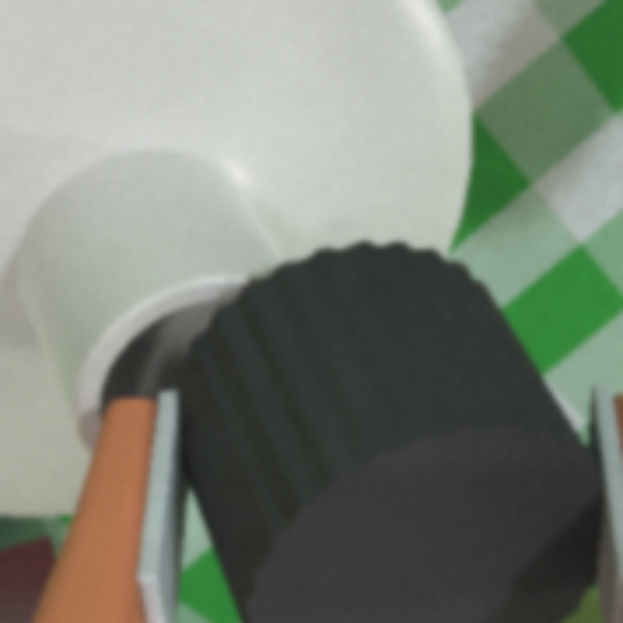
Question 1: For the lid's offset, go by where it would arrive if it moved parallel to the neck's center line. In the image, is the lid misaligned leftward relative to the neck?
No
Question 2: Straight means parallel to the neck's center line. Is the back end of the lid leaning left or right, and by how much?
Left, 3°
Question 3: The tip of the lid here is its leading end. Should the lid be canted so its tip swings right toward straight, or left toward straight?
Left
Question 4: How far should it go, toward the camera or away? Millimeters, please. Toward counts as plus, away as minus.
+4 mm
